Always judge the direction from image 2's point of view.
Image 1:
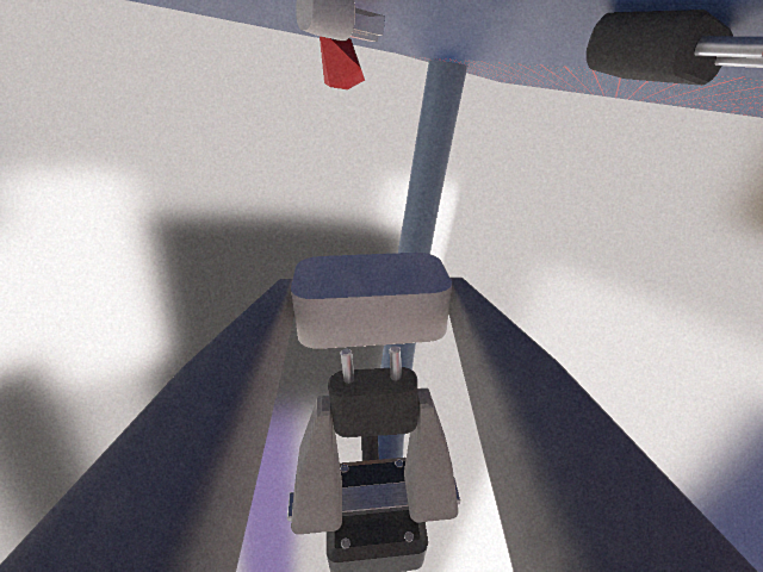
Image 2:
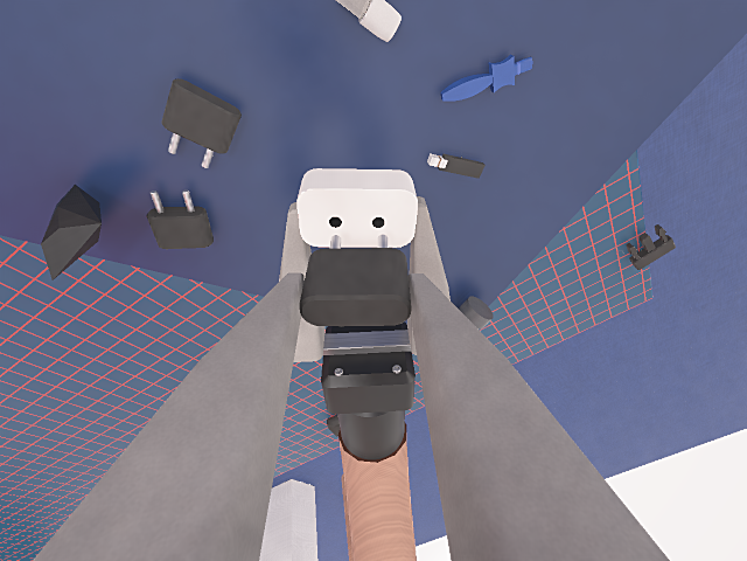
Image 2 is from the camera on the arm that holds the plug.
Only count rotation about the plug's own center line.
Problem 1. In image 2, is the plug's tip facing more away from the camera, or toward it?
away
